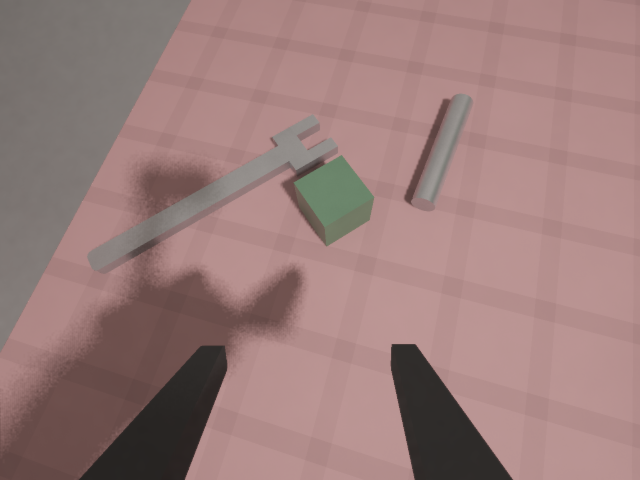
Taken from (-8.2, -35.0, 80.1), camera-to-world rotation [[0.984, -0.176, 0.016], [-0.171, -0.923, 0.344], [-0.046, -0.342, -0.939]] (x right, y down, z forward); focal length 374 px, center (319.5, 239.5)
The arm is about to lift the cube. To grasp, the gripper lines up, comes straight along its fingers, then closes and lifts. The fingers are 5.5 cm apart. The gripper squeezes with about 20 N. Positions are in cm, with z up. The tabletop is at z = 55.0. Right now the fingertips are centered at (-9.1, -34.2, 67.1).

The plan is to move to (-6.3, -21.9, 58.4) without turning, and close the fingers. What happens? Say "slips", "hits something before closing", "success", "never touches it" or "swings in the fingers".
slips

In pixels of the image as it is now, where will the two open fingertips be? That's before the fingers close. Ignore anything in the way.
(288, 165) and (371, 163)

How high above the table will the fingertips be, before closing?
3.4 cm
